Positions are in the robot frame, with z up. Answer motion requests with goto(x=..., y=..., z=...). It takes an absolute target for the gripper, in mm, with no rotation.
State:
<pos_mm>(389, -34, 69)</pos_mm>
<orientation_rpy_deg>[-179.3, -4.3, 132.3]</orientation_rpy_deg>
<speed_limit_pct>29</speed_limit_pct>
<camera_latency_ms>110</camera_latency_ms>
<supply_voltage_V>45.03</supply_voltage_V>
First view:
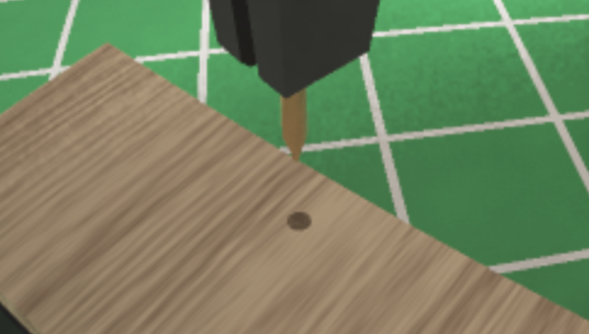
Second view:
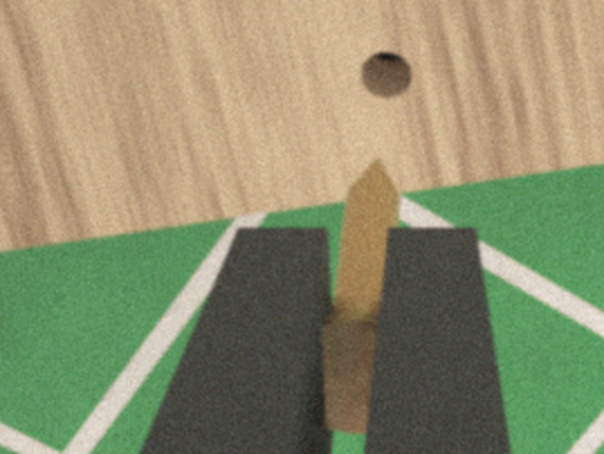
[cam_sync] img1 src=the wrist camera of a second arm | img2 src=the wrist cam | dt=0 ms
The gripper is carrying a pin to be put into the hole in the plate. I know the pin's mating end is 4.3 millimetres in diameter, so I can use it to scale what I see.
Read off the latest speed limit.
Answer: 29%
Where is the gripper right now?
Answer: (389, -34, 69)
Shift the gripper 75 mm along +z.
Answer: goto(x=389, y=-34, z=144)
